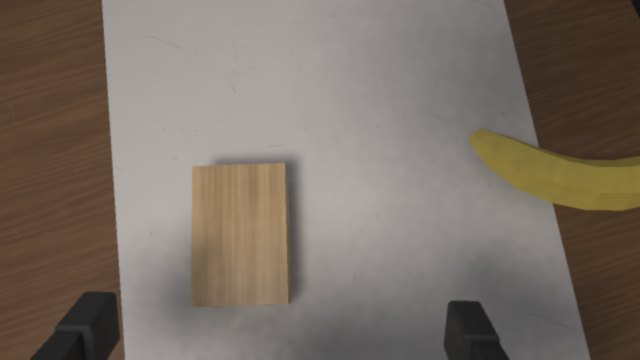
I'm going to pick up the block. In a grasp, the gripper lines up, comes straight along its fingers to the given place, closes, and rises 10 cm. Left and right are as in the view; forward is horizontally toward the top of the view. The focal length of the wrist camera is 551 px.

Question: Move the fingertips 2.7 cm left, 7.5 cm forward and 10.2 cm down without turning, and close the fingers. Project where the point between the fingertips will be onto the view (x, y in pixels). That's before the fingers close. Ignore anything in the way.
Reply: [243, 168]

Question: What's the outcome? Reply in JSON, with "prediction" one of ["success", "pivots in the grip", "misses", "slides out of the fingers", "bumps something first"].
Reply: {"prediction": "success"}

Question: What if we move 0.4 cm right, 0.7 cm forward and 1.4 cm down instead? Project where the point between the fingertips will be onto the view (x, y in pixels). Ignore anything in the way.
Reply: [295, 299]

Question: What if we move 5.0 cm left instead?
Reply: [124, 320]
